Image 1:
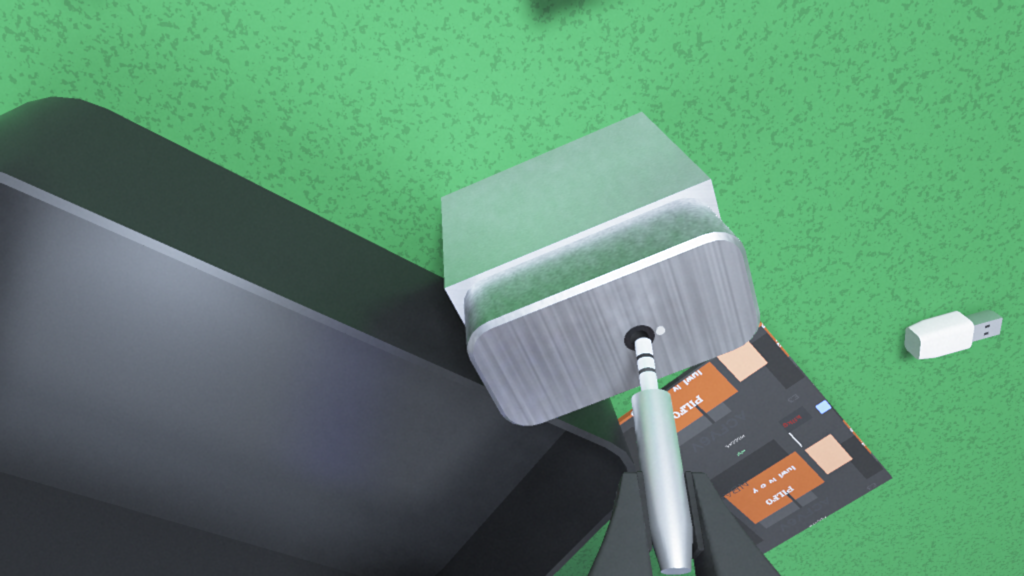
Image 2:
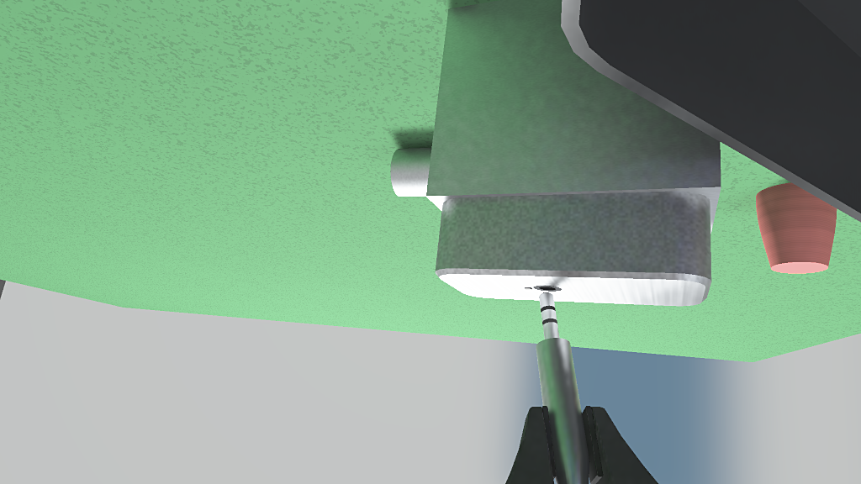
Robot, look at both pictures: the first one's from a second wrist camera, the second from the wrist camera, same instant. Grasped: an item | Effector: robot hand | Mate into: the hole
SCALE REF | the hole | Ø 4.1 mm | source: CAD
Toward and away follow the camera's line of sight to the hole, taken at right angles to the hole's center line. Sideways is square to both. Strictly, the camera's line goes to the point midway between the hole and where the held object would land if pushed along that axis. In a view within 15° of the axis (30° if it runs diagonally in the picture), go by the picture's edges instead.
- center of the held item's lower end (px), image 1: (642, 340)
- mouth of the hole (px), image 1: (639, 338)
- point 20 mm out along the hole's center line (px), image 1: (668, 397)
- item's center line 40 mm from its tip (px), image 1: (669, 527)
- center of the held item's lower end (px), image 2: (545, 294)
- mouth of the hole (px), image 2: (547, 288)
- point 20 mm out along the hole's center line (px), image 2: (542, 370)
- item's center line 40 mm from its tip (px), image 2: (569, 460)
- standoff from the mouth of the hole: 1.5 mm
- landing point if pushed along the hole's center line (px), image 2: (546, 288)
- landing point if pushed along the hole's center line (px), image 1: (640, 336)
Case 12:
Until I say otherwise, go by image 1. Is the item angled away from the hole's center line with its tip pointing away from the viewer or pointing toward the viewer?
toward
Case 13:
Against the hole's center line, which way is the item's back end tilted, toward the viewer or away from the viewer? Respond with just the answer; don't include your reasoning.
away
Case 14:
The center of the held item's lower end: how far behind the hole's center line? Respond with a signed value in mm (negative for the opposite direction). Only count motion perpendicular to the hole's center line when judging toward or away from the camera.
-0.3
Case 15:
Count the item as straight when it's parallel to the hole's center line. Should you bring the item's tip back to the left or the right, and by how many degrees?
The left, 15°
